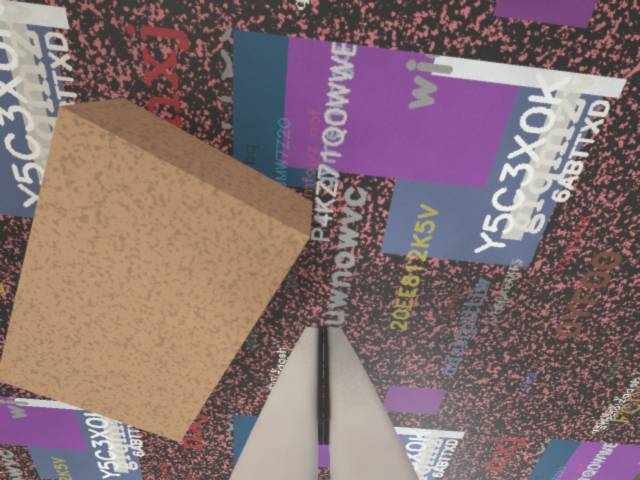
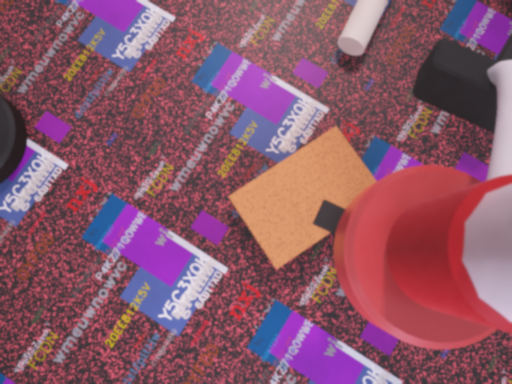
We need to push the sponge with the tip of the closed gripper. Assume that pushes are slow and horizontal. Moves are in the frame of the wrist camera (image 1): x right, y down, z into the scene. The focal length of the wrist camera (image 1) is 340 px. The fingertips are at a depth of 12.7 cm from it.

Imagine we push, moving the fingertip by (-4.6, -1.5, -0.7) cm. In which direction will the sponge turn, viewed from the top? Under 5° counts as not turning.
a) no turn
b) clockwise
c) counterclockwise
a
